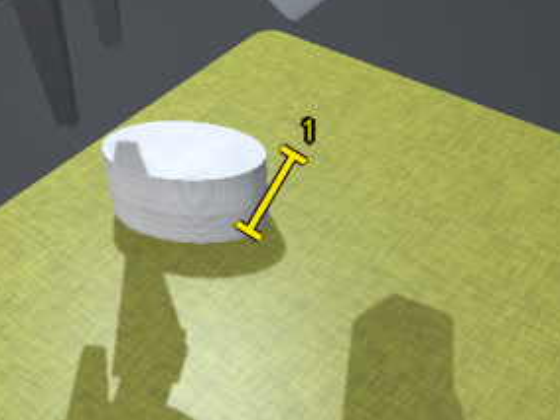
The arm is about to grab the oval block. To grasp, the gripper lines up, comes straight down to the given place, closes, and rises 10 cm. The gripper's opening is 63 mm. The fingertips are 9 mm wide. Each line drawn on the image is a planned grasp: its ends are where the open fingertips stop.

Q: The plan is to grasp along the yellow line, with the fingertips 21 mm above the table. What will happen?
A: A finger catches its edge, and pushes it aside.
